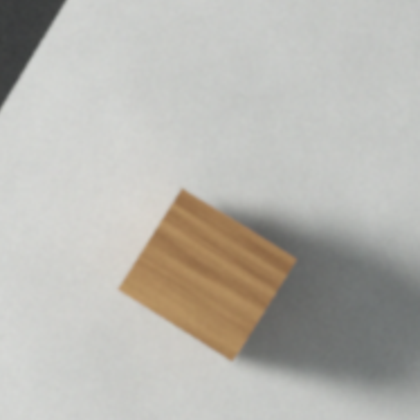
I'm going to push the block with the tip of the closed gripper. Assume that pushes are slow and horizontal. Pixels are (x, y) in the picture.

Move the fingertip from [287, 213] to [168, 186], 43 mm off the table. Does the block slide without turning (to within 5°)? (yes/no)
no
